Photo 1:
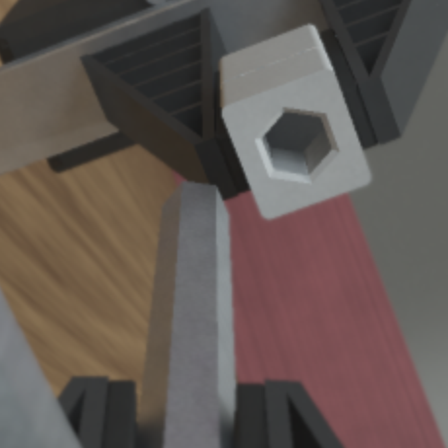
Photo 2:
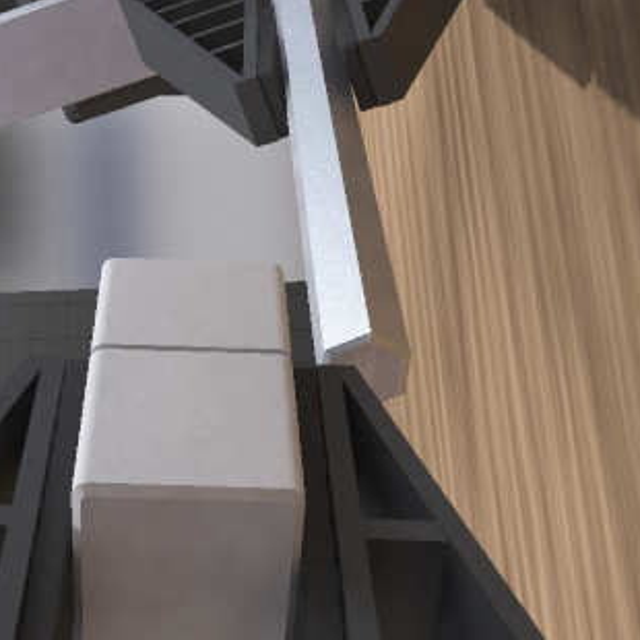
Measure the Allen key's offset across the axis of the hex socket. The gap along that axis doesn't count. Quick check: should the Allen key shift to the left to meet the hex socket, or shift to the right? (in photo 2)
It should shift to the left.
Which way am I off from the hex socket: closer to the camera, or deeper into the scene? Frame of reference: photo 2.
Deeper into the scene.
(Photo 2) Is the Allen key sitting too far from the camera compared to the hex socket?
Yes
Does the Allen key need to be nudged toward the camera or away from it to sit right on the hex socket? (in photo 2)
Toward it
